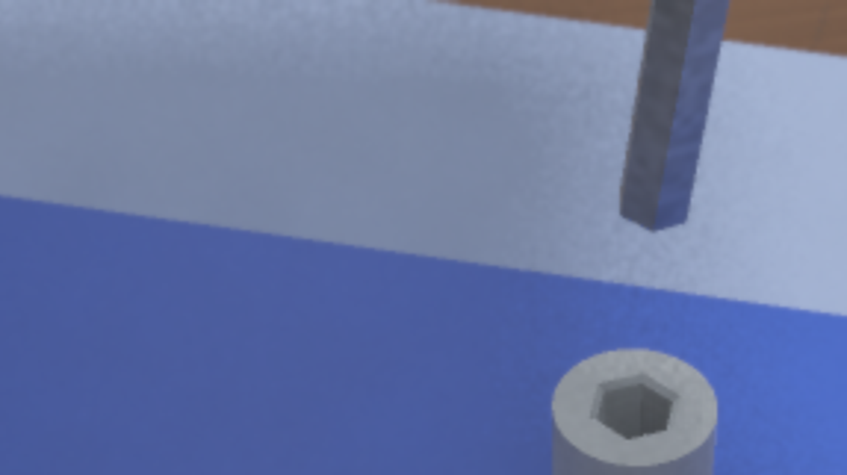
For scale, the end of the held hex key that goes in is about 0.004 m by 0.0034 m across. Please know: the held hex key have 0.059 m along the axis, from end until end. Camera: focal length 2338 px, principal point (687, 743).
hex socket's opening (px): (635, 406)
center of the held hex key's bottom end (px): (652, 209)
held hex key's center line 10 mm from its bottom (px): (681, 50)
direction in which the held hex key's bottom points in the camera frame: [-0.15, 0.59, 0.80]
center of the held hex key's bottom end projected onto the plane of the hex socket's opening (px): (645, 378)
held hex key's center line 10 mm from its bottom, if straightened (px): (659, 45)

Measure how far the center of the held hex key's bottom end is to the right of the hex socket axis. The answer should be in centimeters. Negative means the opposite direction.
0.1

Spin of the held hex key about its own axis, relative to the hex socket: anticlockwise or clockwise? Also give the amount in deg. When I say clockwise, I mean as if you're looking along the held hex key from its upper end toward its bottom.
anticlockwise, 9.8°

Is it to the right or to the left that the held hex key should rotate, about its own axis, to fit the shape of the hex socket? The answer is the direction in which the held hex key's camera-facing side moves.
left

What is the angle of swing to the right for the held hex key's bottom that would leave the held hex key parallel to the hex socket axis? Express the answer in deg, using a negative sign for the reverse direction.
6.1

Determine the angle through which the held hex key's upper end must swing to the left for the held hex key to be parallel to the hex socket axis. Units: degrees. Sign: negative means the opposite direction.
6.1

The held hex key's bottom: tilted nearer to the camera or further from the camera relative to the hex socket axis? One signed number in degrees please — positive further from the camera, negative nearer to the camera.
1.1

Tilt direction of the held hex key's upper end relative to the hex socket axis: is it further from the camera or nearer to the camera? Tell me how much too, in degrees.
nearer, 1.1°

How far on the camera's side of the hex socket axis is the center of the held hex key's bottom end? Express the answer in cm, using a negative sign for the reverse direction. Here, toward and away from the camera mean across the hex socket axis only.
-0.2

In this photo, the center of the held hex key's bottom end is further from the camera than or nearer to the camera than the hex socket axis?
further
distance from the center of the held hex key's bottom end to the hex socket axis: 0.2 cm
